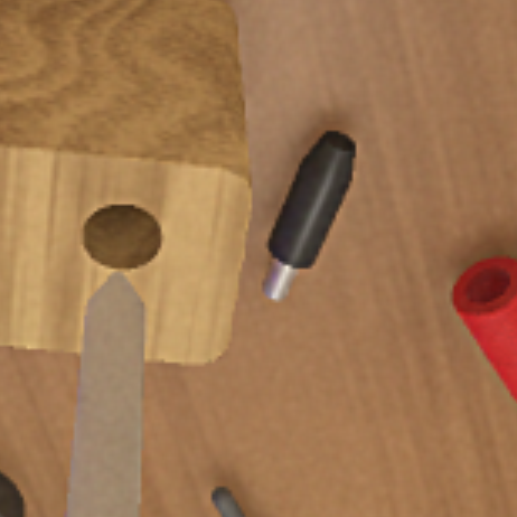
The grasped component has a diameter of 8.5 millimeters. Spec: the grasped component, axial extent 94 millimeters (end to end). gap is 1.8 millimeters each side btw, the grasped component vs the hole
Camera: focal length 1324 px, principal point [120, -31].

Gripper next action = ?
It's lined up and straight, so slide it straight in.
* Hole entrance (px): [122, 237]
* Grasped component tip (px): [117, 277]
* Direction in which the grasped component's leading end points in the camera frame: [0.04, -0.43, 0.90]
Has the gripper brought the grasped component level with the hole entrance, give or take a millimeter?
No
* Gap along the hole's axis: 8.1 mm
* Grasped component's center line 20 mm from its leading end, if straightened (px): [111, 374]
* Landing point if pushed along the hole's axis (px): [120, 242]
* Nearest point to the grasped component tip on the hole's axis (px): [119, 271]
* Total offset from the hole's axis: 1.0 mm
